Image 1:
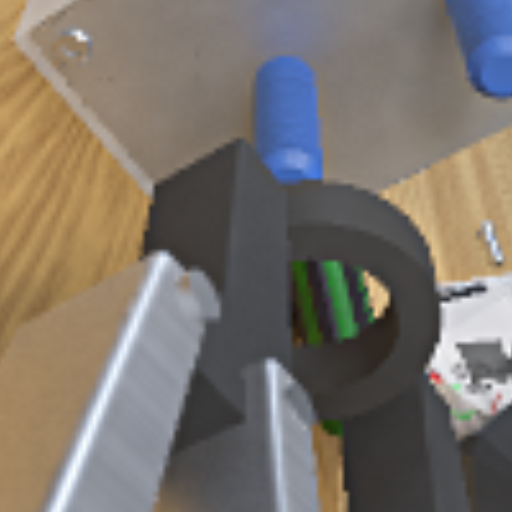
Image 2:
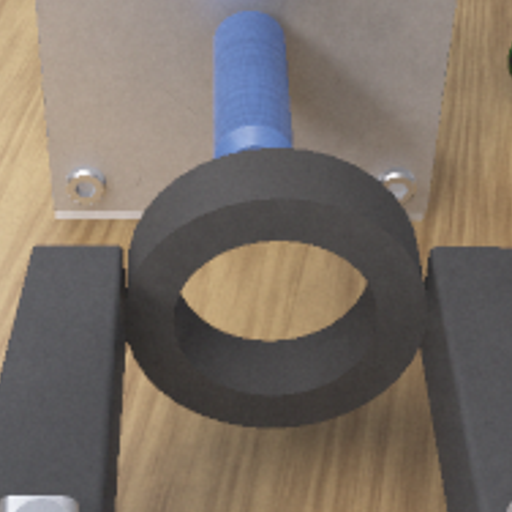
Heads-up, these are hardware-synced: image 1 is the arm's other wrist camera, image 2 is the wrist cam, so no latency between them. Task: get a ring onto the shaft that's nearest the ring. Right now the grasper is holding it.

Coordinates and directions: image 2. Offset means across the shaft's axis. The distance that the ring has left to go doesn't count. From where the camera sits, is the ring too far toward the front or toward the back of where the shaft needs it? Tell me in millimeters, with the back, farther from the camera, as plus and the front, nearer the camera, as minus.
-1.5 mm
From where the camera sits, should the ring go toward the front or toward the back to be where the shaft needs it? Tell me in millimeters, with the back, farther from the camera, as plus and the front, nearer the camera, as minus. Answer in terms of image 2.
+1.5 mm
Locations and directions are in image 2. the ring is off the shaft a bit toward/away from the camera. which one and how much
toward, 1.5 mm
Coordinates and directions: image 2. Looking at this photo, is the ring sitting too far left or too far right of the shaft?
It's sitting too far right.
